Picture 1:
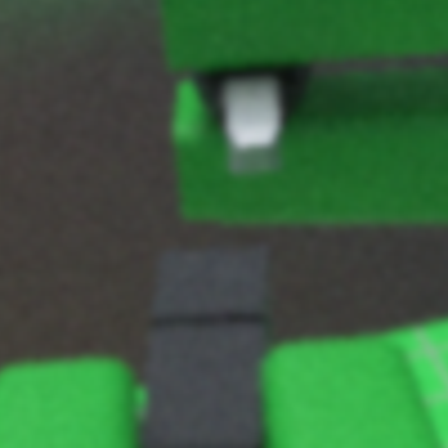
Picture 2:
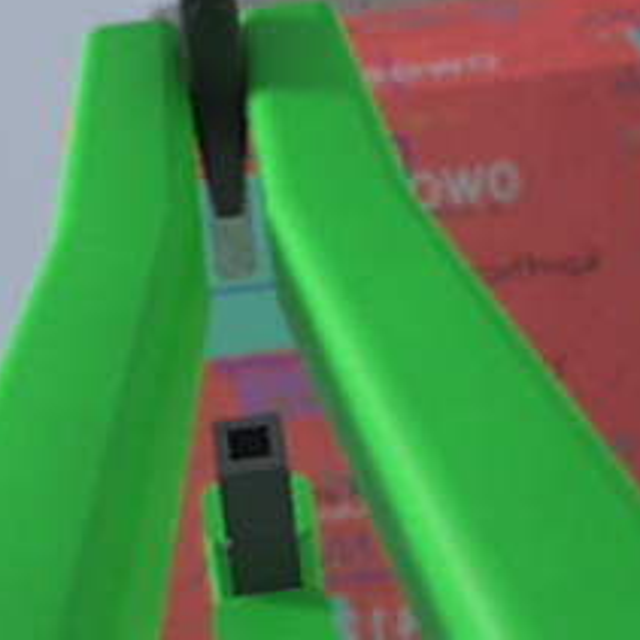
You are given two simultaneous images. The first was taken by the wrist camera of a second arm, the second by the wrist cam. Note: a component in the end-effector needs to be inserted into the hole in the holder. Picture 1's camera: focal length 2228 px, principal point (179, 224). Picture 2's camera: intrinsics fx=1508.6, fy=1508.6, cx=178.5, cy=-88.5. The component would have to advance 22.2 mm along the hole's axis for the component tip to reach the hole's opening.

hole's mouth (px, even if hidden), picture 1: (217, 295)
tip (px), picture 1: (255, 157)
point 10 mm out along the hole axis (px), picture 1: (222, 225)
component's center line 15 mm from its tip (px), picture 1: (250, 79)
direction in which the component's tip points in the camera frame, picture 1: [-0.01, 0.44, -0.90]
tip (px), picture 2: (236, 272)
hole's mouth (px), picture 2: (249, 442)
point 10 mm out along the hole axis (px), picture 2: (238, 363)
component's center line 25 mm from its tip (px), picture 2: (208, 19)
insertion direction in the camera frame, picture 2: [0.11, 0.89, 0.45]
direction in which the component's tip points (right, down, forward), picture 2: [0.10, 0.91, 0.41]
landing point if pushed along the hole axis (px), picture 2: (259, 457)
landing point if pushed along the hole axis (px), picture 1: (248, 305)
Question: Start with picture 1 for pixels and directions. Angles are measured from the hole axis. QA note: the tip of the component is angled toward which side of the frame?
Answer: Right
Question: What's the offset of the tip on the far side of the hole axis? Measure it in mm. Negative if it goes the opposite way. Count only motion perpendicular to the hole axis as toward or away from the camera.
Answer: 0.5
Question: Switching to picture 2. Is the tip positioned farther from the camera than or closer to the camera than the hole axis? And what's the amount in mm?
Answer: closer, 2.0 mm
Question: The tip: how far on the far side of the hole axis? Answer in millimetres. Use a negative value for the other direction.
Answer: -2.0
